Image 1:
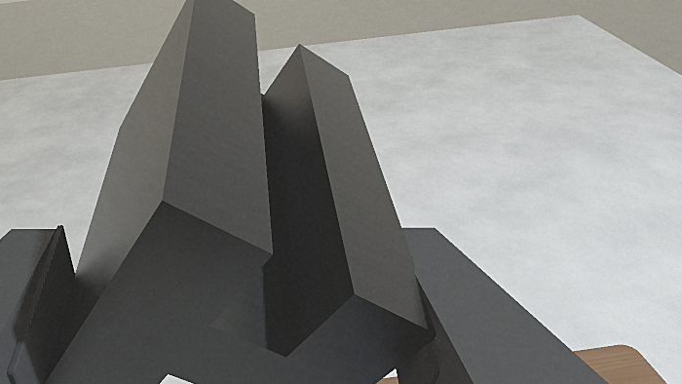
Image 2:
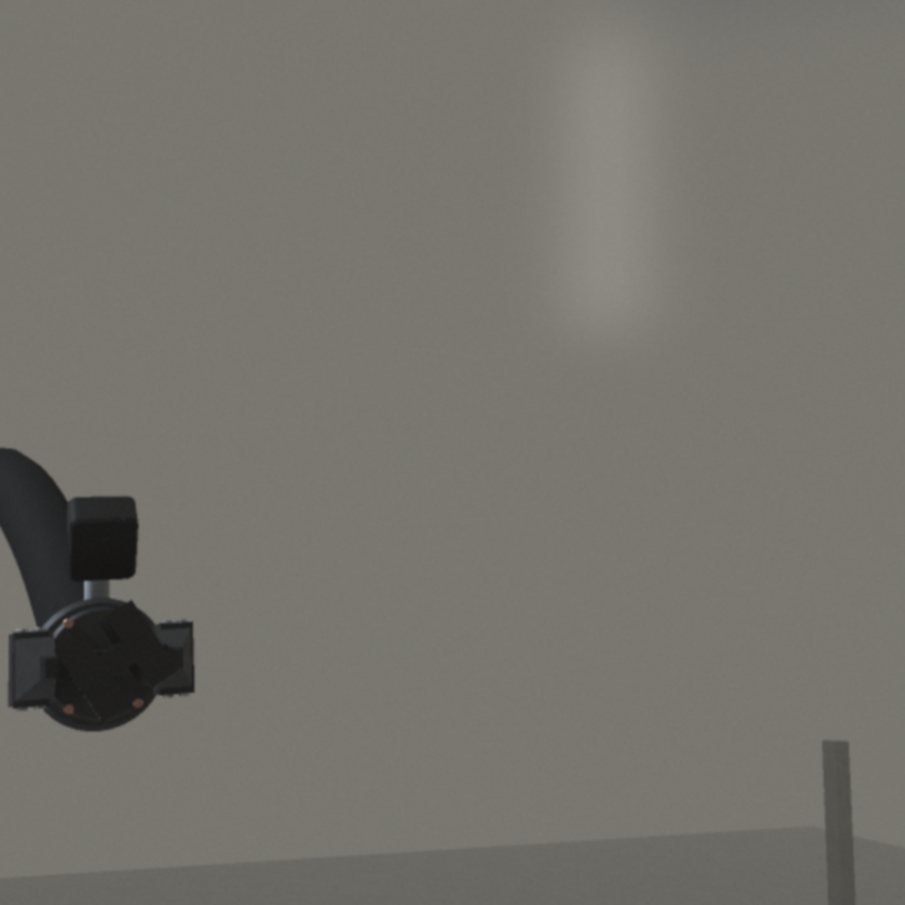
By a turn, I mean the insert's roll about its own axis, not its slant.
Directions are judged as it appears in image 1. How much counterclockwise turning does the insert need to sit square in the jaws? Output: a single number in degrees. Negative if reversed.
+31
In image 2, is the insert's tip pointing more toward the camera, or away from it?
toward
